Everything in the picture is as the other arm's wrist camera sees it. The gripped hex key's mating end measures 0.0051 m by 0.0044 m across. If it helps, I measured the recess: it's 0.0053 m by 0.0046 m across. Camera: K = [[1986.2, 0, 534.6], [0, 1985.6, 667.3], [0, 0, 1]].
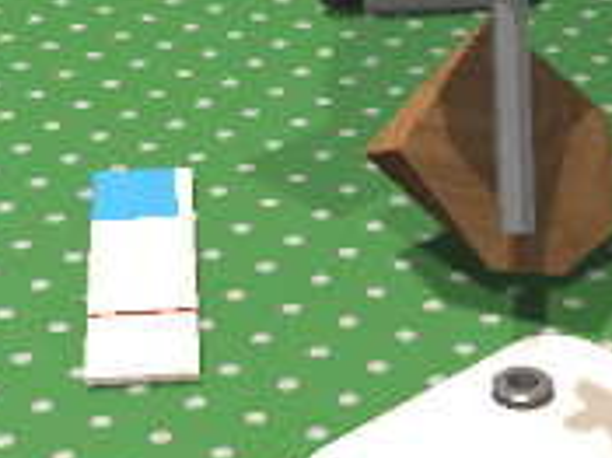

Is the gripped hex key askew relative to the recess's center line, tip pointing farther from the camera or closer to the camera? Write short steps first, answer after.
If it were straight, the gripped hex key would be seen about 62° from end-on
It's seen about 89° from end-on
Its back end leans 89 - 62 = 27° farther from the camera, so its tip points closer to the camera
Answer: closer

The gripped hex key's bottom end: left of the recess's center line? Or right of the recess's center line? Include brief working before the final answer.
Tip at (516, 234), recess at (522, 381)
Gap along the axis ≈ 23.1 mm
Pushed straight in, it lands at (514, 381)
Its miss has a component of 7.9 px left
Scale that way ≈ 7.04 px/mm
Offset = 7.9 / 7.04 = 1.1 mm
Answer: left

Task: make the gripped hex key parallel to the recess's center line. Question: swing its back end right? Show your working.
Tip at (516, 234)
20 mm back along its center line: (511, 79)
If it were straight, that would be at (518, 93)
The difference has a component of 8.1 px left
At about 7.69 px/mm, that's 8.1 / 7.69 = 1.1 mm
Its back end leans asin(1.1 / 20) = 3° that way, so its tip points right
Answer: yes

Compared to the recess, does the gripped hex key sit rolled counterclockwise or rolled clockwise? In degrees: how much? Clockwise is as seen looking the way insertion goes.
Unclear from this view: somewhere between 21 deg clockwise and 22 deg counterclockwise. A closer look or another angle would help.

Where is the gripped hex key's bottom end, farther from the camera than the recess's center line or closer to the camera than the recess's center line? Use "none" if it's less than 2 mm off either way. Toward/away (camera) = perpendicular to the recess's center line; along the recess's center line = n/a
none

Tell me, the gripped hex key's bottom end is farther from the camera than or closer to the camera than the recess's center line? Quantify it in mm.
0.1 mm closer

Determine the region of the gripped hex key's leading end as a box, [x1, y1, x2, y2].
[499, 233, 534, 235]

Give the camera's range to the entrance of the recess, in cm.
28.5 cm

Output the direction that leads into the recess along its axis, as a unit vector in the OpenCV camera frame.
[-0.02, 0.76, 0.65]

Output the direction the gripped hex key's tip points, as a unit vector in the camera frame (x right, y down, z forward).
[0.03, 0.97, 0.22]

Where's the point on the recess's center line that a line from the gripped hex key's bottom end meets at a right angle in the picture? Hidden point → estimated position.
(525, 234)
